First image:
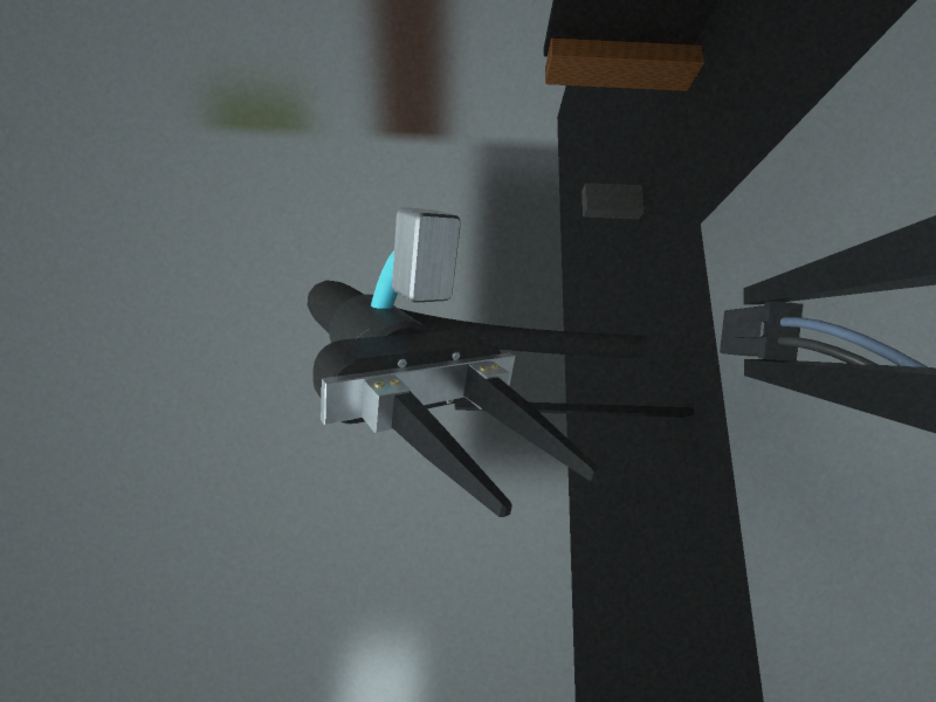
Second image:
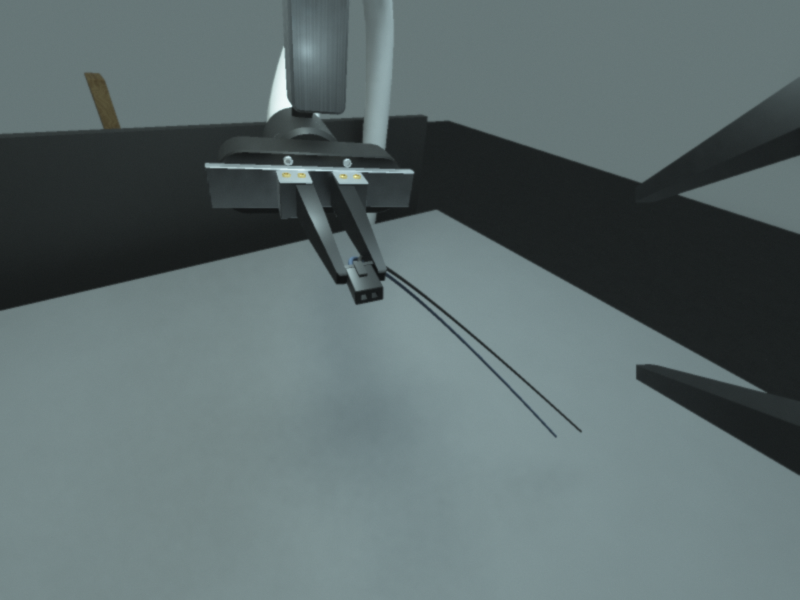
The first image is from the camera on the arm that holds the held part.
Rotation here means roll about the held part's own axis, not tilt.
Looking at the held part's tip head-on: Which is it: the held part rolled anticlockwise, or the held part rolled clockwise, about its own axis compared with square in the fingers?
anticlockwise

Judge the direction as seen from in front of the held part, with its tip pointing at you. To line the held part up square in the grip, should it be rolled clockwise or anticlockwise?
clockwise

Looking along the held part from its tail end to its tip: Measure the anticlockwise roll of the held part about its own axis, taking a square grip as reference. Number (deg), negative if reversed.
-7

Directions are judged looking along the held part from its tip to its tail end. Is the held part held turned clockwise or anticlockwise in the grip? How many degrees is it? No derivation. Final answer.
7 degrees anticlockwise
